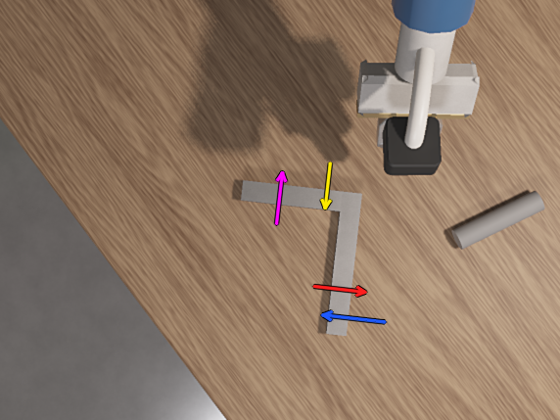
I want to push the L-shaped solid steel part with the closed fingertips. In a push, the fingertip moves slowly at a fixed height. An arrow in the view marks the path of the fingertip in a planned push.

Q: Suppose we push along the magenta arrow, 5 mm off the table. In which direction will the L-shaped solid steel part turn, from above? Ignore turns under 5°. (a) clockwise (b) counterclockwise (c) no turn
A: a
